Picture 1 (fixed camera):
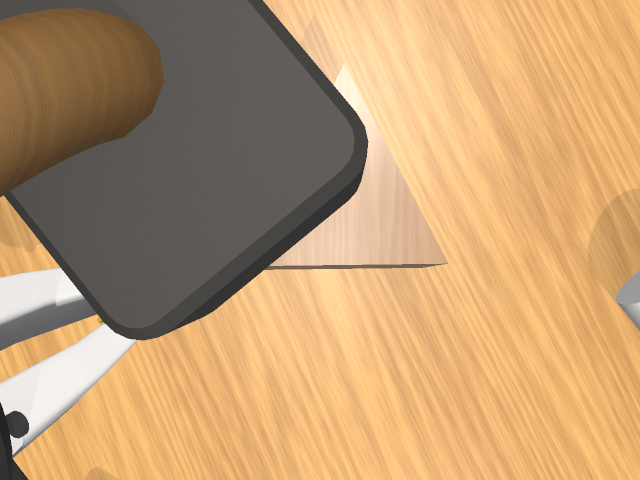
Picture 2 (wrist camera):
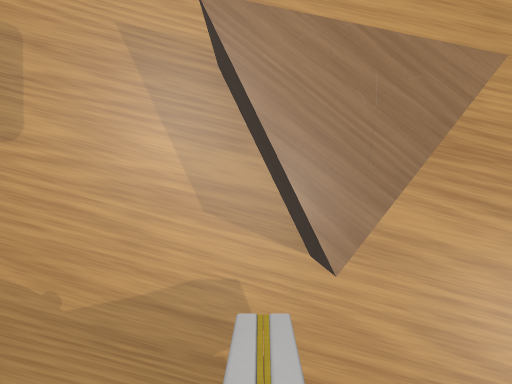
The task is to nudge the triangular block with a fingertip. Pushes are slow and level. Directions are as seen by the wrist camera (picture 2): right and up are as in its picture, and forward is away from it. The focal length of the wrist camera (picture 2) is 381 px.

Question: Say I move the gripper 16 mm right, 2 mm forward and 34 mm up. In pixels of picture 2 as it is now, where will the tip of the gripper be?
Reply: (321, 213)

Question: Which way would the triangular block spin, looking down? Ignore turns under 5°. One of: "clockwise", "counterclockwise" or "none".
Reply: counterclockwise
